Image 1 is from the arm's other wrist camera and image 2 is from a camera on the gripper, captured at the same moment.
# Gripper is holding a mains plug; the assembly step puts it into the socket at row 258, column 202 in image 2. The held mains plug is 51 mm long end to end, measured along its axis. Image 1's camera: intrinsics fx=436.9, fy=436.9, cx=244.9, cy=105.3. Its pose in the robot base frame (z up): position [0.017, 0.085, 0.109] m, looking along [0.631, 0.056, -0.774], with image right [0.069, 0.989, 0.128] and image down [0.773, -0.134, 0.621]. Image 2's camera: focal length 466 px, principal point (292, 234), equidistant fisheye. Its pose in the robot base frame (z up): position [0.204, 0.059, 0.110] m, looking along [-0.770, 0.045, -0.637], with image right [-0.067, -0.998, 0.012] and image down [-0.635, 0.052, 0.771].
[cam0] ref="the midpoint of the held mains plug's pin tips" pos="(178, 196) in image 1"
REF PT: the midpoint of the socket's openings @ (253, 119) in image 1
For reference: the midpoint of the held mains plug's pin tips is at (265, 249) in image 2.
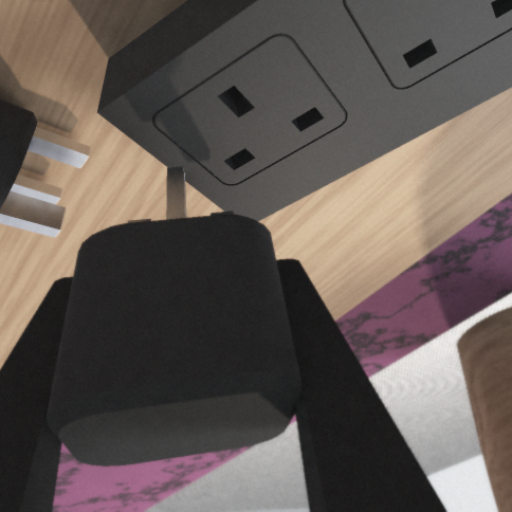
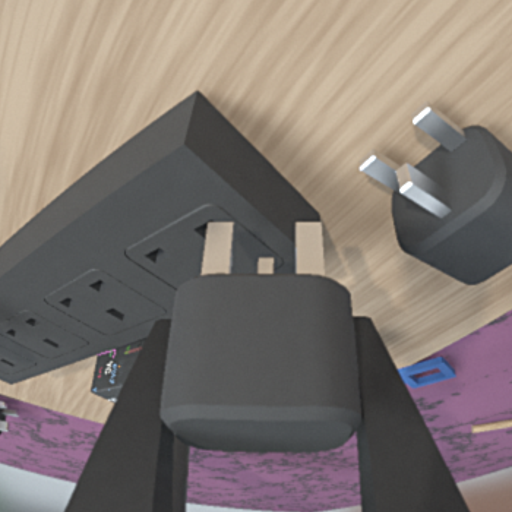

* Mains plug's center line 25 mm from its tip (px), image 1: (180, 287)
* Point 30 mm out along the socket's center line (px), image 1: (274, 214)
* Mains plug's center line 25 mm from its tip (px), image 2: (263, 332)
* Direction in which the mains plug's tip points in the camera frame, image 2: [-0.01, -0.77, 0.64]
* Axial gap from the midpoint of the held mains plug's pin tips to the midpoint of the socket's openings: 9.0 mm
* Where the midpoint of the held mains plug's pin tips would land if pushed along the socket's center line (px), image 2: (266, 223)
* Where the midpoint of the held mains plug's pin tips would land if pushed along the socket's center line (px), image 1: (178, 170)
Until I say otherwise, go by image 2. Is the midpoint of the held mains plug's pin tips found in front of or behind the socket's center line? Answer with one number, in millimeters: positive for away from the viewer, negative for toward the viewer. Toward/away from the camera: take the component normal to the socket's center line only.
-19.2
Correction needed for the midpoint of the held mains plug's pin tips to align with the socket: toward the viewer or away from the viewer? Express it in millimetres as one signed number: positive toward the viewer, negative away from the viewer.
-19.2
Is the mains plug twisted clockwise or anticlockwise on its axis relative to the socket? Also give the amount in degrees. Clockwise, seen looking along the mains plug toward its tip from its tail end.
36° clockwise
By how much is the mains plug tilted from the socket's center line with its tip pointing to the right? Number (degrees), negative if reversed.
0
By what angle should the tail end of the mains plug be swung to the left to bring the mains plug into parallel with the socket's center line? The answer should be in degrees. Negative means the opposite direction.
0
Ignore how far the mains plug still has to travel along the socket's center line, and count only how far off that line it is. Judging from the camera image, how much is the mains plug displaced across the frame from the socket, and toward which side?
17.9 mm toward the right
